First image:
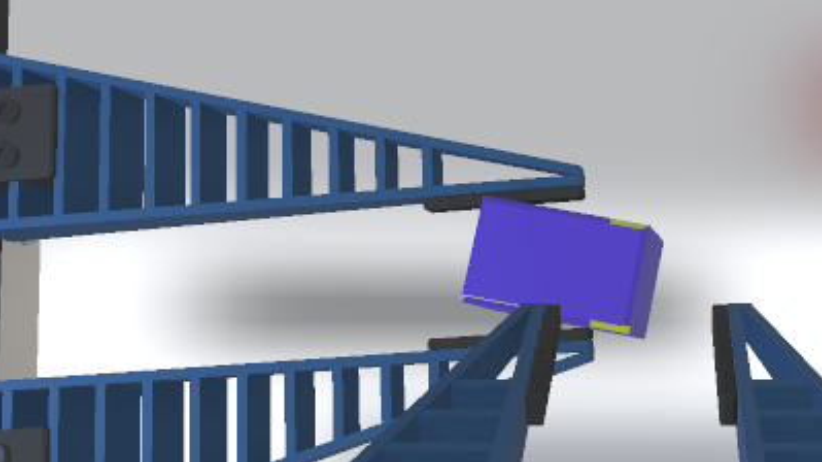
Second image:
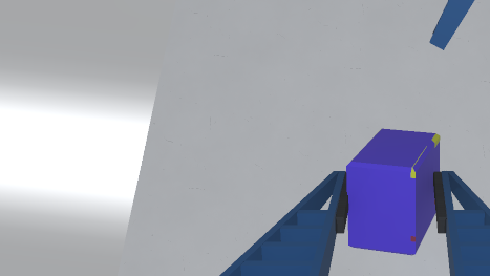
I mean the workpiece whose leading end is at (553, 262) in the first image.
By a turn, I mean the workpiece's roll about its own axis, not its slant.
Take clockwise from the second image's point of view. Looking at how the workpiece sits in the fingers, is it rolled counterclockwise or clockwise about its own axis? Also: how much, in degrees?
Clockwise, 15 deg
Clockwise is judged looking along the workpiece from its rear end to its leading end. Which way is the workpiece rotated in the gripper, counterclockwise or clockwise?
Counterclockwise
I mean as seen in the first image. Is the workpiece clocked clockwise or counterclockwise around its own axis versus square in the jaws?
Clockwise
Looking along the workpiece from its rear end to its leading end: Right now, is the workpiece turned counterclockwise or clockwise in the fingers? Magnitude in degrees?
Counterclockwise, 15 deg
